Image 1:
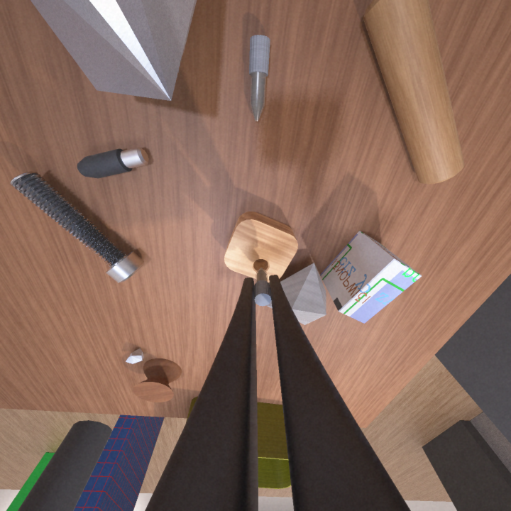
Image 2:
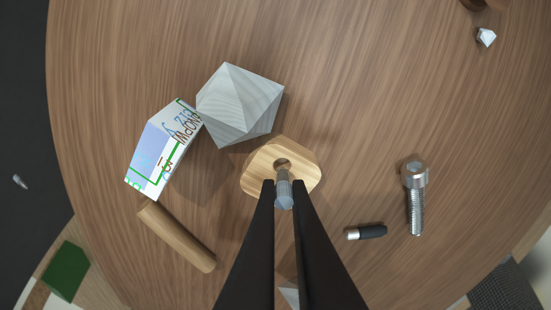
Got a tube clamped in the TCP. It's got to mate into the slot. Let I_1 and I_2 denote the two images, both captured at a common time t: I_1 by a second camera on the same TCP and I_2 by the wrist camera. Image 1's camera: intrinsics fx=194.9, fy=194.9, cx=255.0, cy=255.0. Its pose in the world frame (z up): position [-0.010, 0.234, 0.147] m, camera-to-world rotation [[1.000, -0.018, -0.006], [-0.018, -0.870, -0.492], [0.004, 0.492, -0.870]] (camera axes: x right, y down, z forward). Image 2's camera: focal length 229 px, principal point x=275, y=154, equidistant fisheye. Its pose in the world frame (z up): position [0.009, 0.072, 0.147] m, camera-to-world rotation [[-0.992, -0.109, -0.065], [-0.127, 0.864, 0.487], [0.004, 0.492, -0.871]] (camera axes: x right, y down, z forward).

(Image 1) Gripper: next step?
It's lined up and straight, so slide it straight in.
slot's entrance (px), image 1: x=260, y=266
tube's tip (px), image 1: x=261, y=268
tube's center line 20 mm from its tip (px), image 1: x=262, y=285
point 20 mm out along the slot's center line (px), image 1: x=261, y=281
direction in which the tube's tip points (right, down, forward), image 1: [0.00, -0.49, 0.87]
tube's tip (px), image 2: x=282, y=167
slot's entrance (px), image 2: x=282, y=166
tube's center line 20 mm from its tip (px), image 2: x=283, y=186
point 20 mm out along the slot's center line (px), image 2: x=283, y=184
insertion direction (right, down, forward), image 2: [0.00, -0.49, 0.87]
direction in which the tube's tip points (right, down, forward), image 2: [0.00, -0.49, 0.87]
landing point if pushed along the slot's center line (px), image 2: x=282, y=165
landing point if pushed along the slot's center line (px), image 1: x=261, y=266
